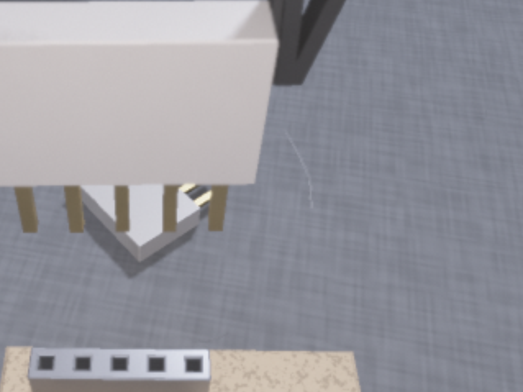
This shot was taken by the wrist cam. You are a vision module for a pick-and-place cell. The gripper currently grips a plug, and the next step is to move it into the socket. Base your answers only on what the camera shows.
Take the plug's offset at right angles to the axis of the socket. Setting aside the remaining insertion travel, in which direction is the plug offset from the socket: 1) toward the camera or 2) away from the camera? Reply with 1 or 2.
2
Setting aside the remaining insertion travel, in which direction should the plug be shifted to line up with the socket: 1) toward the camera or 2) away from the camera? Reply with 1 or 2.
1
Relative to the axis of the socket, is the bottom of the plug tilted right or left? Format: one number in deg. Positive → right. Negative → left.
0
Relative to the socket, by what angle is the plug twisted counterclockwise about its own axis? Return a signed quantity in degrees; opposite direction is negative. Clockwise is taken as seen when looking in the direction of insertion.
1
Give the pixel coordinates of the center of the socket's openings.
[119, 362]
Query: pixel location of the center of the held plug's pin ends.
[123, 226]
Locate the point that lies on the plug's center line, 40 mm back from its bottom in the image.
[115, 40]
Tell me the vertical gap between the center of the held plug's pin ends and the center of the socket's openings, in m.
0.0437 m
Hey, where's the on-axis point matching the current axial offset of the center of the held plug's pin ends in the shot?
[112, 241]
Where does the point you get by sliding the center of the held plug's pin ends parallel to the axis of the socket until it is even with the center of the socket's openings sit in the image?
[127, 349]
